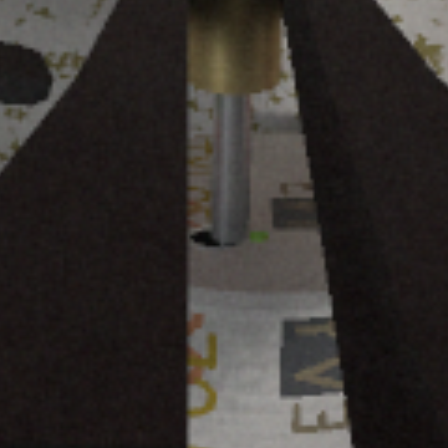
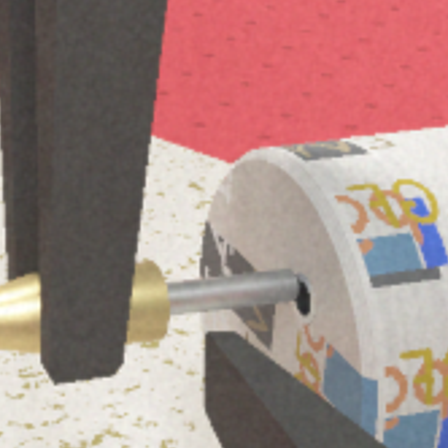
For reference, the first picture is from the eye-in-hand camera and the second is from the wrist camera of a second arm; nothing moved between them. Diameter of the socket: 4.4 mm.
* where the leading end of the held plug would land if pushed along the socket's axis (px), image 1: (229, 241)
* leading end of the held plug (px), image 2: (295, 284)
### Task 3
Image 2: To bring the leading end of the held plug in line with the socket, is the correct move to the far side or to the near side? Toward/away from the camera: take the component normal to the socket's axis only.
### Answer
near side
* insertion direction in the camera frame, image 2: [0.96, -0.12, 0.24]
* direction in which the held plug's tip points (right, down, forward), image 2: [0.97, -0.10, 0.23]
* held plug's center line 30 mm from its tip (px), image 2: (58, 311)
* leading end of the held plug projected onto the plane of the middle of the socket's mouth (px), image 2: (296, 284)
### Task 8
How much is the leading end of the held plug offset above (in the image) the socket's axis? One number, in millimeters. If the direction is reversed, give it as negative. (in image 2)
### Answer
1.8
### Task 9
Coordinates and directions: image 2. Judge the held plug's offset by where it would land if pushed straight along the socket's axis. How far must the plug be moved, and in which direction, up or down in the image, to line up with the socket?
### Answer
1.8 mm down
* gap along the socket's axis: 0.2 mm
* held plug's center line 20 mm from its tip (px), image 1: (234, 60)
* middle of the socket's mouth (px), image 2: (302, 298)
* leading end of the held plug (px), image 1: (229, 240)
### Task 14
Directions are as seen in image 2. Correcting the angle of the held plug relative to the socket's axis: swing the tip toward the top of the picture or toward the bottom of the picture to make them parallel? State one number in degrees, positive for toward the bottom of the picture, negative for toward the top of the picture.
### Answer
-1
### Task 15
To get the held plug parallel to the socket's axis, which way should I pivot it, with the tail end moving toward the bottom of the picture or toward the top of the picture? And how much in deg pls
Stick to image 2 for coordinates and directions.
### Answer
down, 1 degree
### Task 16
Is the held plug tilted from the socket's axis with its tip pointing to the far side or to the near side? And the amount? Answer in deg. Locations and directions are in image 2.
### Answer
0 degrees
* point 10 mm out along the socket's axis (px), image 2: (225, 309)
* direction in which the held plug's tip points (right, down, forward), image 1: [-0.02, 0.98, 0.18]
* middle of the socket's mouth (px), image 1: (211, 238)
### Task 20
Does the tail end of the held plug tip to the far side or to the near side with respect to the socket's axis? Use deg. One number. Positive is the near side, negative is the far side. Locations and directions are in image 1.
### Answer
1
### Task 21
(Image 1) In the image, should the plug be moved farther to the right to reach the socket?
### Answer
No
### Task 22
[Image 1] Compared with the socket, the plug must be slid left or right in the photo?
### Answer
Left
